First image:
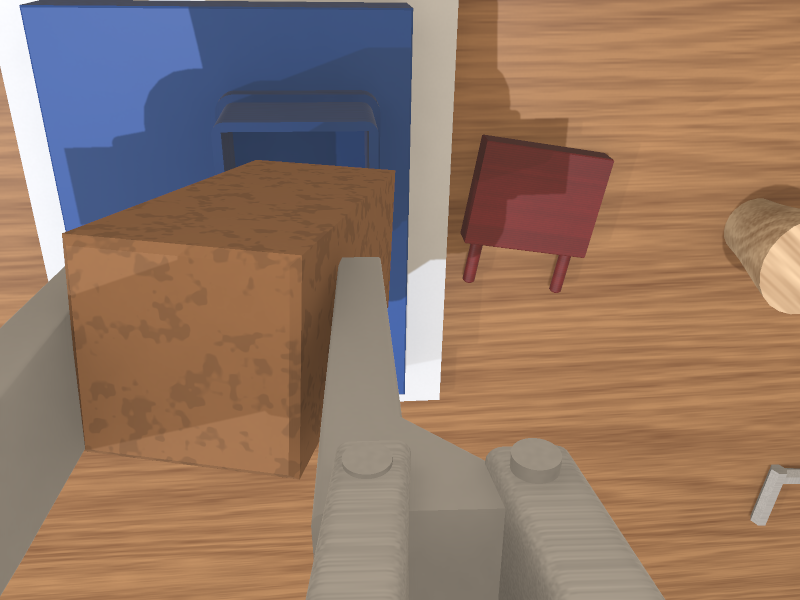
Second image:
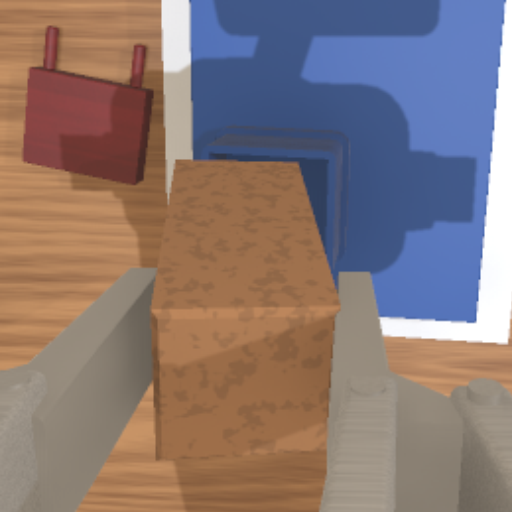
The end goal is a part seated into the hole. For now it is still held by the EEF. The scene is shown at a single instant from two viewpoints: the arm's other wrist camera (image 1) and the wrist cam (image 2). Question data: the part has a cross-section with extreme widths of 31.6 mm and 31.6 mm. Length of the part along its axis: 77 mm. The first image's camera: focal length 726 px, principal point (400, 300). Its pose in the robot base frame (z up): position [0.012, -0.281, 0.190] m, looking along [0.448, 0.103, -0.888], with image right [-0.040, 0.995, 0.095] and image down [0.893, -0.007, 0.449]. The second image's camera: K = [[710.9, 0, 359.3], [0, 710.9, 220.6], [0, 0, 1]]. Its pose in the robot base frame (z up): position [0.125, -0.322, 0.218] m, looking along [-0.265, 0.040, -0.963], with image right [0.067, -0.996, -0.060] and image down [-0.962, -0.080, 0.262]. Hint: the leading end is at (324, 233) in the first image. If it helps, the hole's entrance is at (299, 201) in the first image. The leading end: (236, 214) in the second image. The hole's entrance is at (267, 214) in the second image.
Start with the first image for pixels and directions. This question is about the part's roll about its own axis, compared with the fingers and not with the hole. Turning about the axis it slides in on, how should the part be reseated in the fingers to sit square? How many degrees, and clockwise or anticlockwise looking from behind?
4 degrees anticlockwise

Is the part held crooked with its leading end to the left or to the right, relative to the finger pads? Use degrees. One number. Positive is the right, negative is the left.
+10

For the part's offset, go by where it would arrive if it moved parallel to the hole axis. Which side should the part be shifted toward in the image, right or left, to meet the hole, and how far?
Left, 6.3 mm

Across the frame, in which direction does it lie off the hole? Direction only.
right

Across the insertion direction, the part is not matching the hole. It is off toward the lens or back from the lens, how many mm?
Back from the lens, 2.6 mm.

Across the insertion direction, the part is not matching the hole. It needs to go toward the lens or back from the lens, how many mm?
Toward the lens, 2.6 mm.

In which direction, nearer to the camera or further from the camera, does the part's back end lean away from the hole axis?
nearer

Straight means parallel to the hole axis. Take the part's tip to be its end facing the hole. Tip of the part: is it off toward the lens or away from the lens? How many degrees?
Away from the lens, 8°

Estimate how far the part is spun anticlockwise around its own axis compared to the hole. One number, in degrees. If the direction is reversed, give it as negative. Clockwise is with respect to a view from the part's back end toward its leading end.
-2

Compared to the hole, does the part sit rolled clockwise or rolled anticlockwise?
clockwise
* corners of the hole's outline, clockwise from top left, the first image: (220, 132), (369, 131), (369, 264), (233, 267)
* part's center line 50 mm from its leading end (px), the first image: (251, 300)
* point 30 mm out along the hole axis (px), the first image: (294, 249)
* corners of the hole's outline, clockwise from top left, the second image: (208, 152), (328, 159), (324, 273), (210, 266)
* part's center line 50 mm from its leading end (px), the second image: (241, 309)
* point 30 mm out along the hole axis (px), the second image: (245, 244)
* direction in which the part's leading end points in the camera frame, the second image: [-0.18, -0.41, 0.90]
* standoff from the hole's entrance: 13.4 mm
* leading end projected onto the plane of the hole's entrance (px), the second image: (247, 202)
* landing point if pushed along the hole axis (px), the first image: (324, 213)

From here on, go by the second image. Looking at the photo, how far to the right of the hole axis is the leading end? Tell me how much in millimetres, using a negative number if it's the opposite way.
-6.0

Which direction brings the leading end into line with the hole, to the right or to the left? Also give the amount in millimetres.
right, 6.0 mm

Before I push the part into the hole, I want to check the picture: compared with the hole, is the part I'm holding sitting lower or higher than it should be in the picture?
higher

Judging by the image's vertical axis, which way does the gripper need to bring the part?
Down
